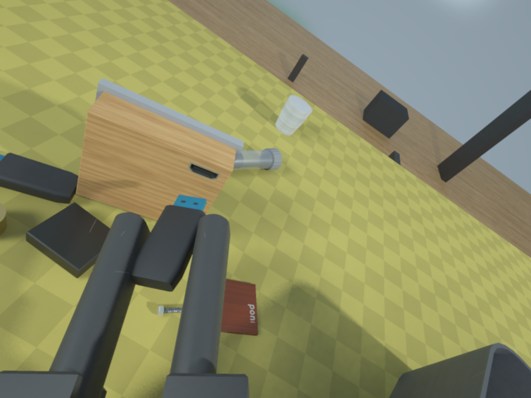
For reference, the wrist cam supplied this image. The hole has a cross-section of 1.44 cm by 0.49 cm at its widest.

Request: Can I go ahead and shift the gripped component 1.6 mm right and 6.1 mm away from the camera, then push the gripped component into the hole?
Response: Not yet. That move goes the wrong way. Tilt the gripped component's tail end 10° right and 4° toward the camera, pivoting on its tip. Twist it 27° clockwise, as seen from its tail end. Move the gripped component 1.6 mm right and 6.1 mm toward the camera. Then push it straight in.
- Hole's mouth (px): (203, 172)
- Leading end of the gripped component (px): (193, 199)
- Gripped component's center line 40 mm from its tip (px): (158, 270)
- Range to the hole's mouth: 16.1 cm
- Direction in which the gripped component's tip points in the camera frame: [0.20, -0.71, 0.68]
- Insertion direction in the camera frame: [0.02, -0.71, 0.70]
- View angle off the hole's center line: 42°
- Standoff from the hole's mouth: 14.5 mm
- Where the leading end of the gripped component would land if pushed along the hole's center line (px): (198, 179)
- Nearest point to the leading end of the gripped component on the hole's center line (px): (198, 191)
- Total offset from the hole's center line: 6.3 mm
